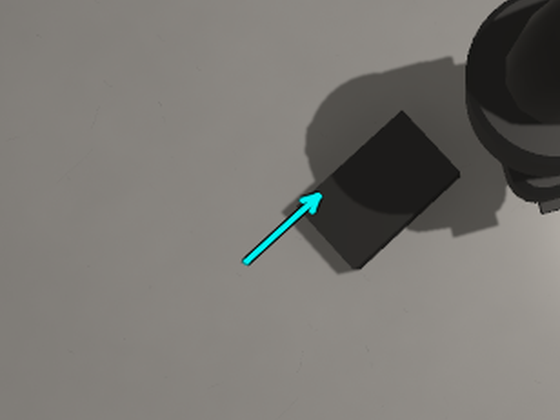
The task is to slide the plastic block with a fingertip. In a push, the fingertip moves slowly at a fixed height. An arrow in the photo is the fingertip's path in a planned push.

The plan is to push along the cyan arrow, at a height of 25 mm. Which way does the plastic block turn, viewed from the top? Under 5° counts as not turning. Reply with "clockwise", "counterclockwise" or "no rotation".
clockwise
